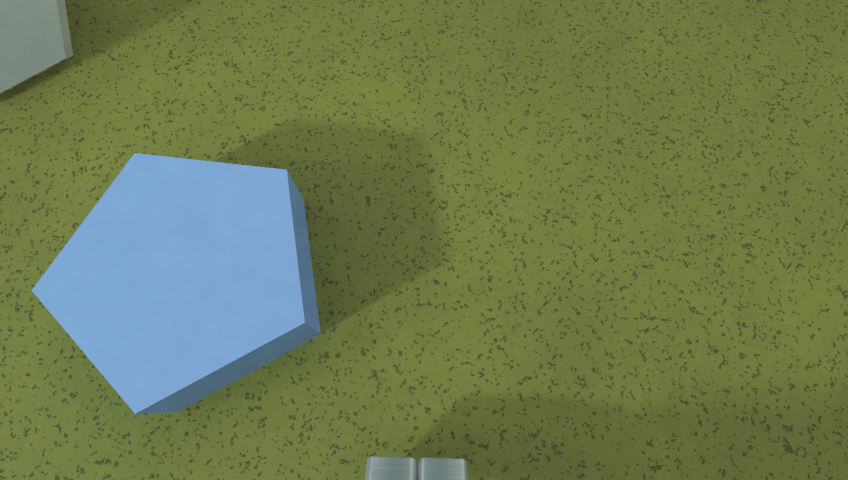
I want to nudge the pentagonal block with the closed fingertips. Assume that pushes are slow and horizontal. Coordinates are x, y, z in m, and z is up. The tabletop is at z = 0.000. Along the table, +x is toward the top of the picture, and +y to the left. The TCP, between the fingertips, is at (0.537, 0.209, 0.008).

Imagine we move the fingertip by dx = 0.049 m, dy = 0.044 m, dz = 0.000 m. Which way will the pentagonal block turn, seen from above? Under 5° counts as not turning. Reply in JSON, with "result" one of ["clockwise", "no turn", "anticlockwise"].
{"result": "anticlockwise"}
